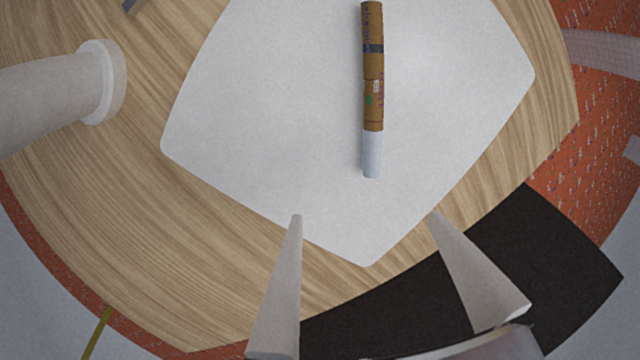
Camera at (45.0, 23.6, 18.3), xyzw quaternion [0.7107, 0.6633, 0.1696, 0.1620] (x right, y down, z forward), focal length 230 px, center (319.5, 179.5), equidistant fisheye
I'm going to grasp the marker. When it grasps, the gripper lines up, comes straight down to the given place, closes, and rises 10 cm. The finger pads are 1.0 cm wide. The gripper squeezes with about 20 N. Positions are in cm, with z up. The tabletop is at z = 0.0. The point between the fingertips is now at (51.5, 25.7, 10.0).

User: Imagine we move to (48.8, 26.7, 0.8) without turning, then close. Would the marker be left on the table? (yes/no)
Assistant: no

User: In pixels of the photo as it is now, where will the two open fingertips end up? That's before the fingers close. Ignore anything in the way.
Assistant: (317, 117) and (393, 120)
